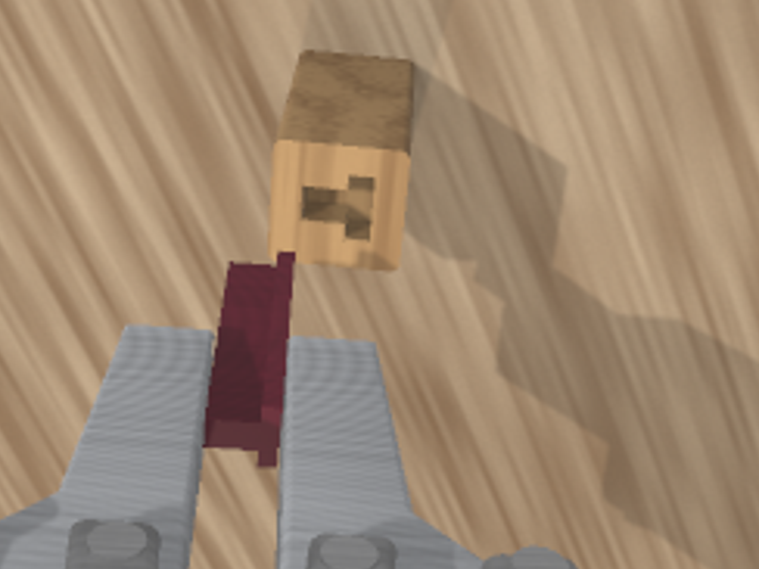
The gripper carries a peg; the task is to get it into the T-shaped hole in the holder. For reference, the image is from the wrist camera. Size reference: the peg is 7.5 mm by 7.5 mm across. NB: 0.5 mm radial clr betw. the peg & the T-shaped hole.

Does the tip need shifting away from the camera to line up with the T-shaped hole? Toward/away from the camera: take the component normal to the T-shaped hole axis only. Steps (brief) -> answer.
Tip at [260, 276], T-shaped hole at [337, 207]
Gap along the axis ≈ 12.4 mm
Pushed straight in, it lands at [272, 228]
Its miss has a component of 34.0 px away from the camera
Scale that way ≈ 7.2 px/mm
Offset = 34.0 / 7.2 = 4.7 mm
Final answer: no
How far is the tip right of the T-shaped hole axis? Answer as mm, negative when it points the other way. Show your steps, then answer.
Tip at [260, 276], T-shaped hole at [337, 207]
Gap along the axis ≈ 12.4 mm
Pushed straight in, it lands at [272, 228]
Its miss has a component of 59.0 px left
Scale that way ≈ 8.1 px/mm
Offset = 59.0 / 8.1 = 7.3 mm
Final answer: -7.3
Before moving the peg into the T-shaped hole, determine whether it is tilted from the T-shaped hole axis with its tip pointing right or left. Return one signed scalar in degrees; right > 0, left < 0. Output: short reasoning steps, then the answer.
Tip at [260, 276]
20 mm back along its center line: [247, 382]
If it were straight, that would be at [236, 371]
The difference has a component of 13.0 px right
At about 9.71 px/mm, that's 13.0 / 9.71 = 1.3 mm
Its back end leans asin(1.3 / 20) = 4° that way, so its tip points left
Final answer: -4
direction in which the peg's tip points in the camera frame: [-0.02, -0.48, 0.88]
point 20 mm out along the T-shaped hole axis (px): [324, 287]
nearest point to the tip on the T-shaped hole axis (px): [329, 254]
